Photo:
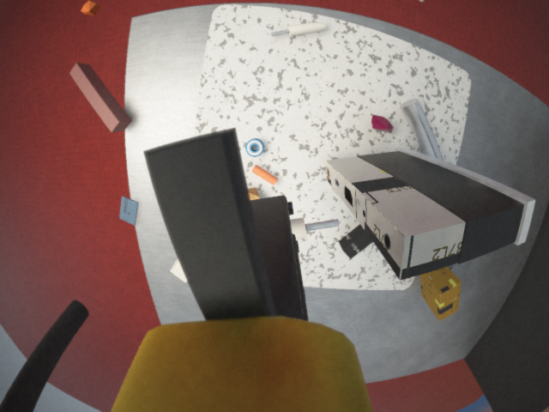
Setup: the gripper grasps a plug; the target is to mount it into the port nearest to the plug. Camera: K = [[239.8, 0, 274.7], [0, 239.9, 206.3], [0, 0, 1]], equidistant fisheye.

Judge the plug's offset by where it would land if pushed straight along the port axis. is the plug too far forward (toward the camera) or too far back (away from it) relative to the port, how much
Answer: too far forward, 8.3 mm
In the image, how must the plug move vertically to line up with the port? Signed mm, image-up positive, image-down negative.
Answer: +2.3 mm
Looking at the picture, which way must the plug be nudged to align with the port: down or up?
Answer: Up
